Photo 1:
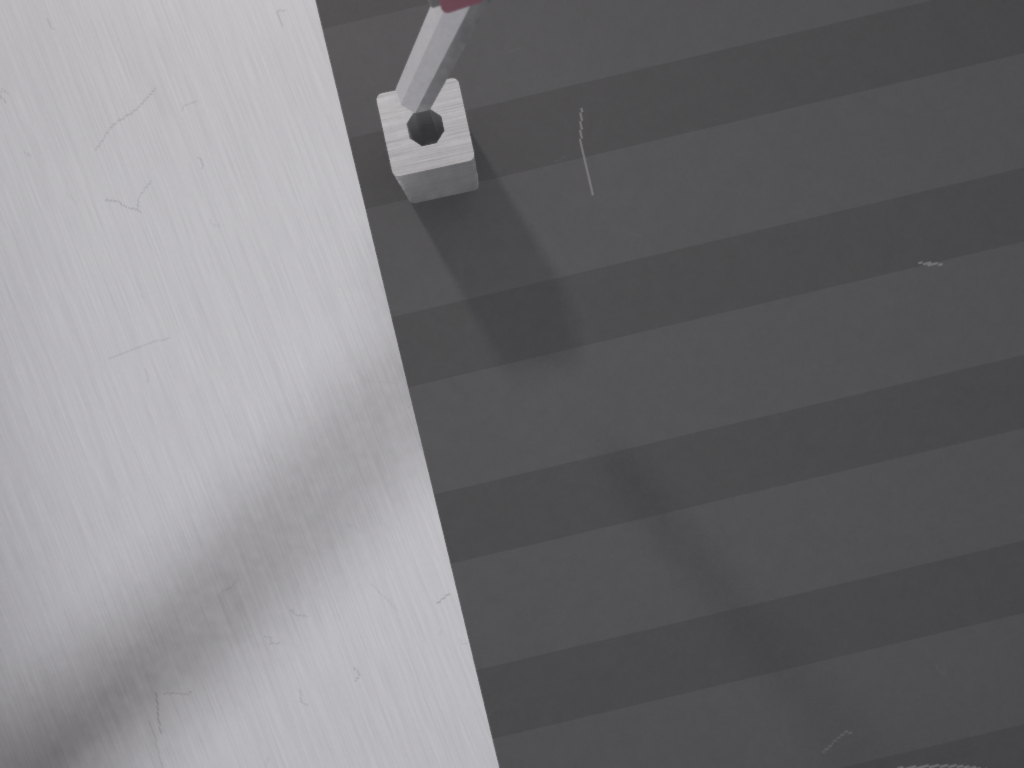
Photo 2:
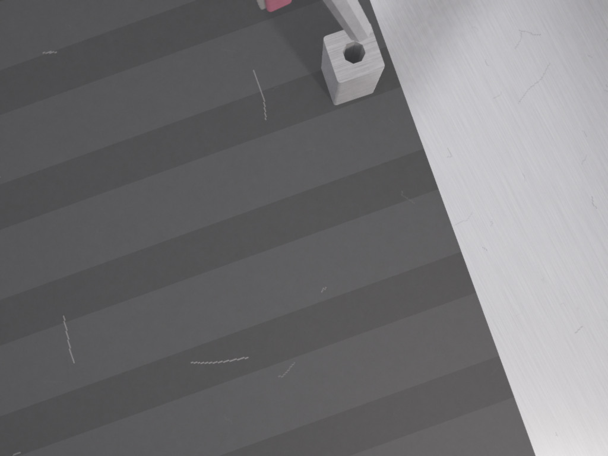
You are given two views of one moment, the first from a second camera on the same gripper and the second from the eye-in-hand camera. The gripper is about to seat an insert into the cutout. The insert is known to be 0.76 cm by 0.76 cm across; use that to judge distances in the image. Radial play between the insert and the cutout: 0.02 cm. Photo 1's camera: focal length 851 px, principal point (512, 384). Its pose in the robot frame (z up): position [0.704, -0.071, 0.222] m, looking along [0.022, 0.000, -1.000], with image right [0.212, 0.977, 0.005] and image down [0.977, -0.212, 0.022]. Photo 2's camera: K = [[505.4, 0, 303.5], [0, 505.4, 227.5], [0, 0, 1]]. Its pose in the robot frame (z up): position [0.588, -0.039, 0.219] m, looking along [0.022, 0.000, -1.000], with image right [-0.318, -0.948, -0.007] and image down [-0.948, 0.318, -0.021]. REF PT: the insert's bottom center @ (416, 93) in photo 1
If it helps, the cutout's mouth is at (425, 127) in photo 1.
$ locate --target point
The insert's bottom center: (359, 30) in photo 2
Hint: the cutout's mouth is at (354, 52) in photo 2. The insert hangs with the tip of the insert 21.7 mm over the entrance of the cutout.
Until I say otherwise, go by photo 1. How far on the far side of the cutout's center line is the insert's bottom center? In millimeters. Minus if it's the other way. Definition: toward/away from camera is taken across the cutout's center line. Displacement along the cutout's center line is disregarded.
0.4
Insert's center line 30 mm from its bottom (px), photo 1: (449, 24)
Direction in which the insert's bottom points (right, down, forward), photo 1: [-0.29, 0.05, 0.96]
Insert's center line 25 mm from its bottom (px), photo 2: (343, 4)
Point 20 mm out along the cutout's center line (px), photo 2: (359, 30)
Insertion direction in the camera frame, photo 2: [0.01, 0.02, 1.00]
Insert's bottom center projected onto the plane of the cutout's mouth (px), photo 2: (353, 53)
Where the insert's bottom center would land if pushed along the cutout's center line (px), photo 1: (426, 124)

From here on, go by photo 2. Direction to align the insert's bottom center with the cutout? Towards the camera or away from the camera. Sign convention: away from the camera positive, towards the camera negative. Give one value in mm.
0.6
